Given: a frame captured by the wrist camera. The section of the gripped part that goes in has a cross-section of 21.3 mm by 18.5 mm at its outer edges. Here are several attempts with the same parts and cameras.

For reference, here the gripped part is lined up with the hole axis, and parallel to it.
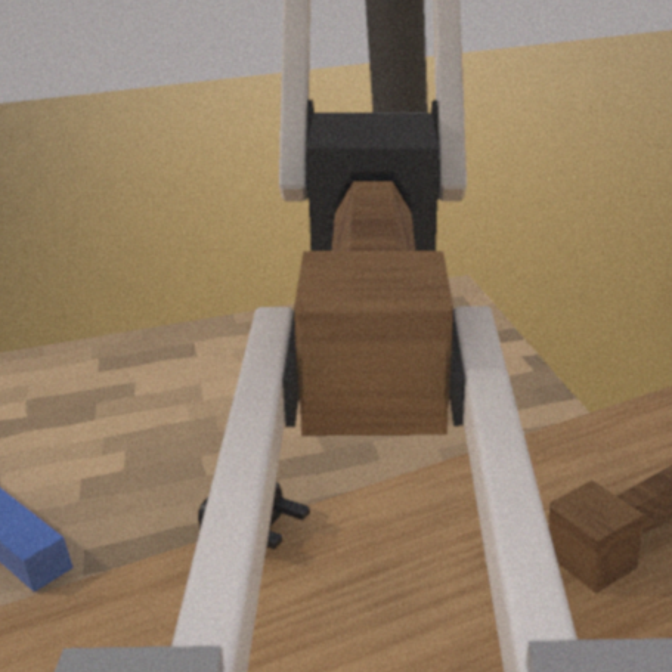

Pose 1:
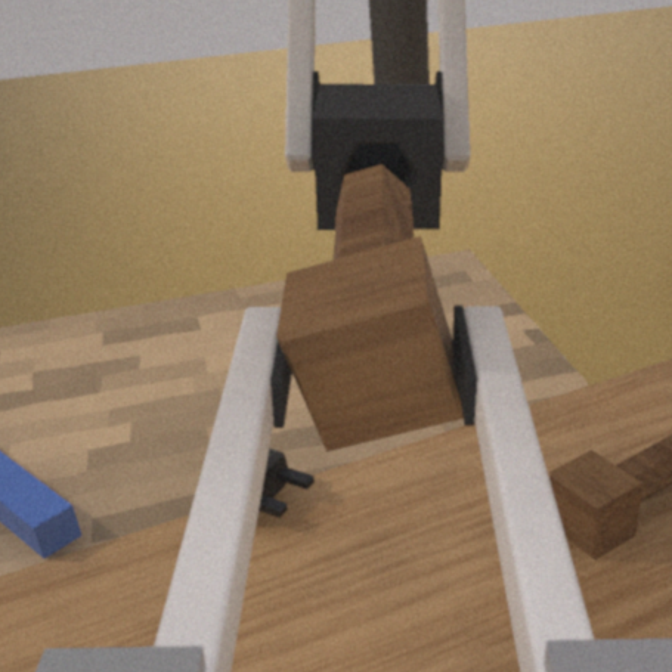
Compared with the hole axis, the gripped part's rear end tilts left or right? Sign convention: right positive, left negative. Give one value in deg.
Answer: 0.0

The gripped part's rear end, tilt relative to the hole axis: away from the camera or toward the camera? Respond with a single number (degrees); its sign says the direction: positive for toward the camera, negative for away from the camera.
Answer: -2.1

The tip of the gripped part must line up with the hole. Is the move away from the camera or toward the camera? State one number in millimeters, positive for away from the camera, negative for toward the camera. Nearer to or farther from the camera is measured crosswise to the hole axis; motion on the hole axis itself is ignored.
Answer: -1.7

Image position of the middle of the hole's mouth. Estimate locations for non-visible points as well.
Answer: (378,176)

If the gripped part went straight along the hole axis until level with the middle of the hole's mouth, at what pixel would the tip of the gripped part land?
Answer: (373,182)
